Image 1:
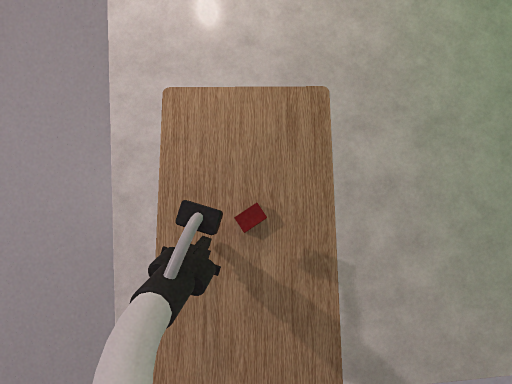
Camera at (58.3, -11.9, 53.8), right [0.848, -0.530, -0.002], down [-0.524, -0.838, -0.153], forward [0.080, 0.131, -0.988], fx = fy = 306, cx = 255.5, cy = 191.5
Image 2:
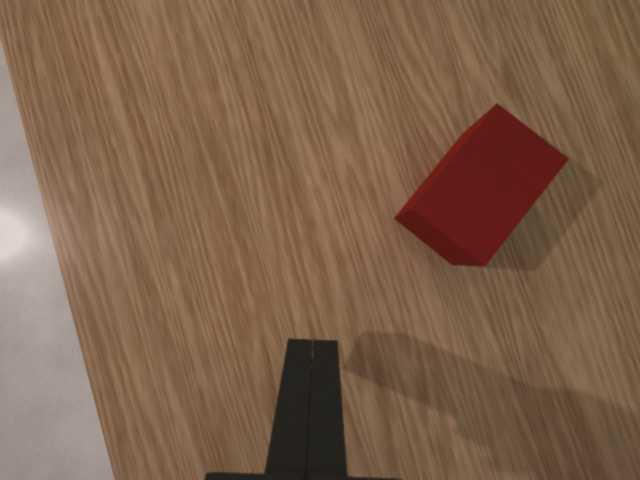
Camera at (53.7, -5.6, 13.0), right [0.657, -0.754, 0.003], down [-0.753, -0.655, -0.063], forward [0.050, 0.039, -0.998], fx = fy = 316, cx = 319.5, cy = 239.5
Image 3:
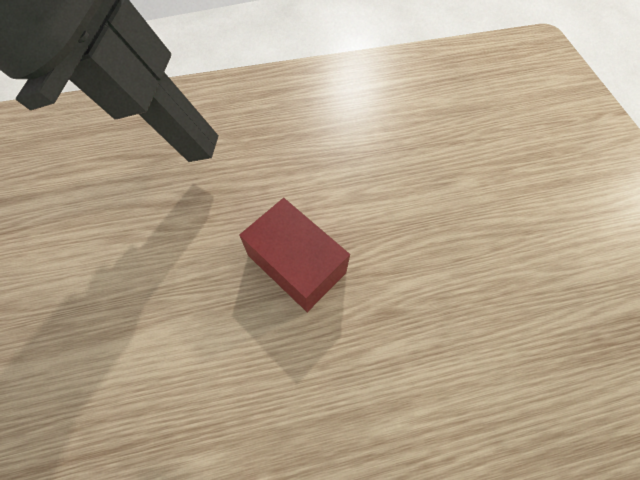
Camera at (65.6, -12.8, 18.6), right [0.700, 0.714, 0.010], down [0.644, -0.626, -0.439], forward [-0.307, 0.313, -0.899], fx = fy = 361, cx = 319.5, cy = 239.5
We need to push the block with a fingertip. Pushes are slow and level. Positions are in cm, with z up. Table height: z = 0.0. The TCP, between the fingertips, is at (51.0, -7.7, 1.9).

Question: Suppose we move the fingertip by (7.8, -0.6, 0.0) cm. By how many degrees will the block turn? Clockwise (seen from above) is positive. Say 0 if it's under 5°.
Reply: 0
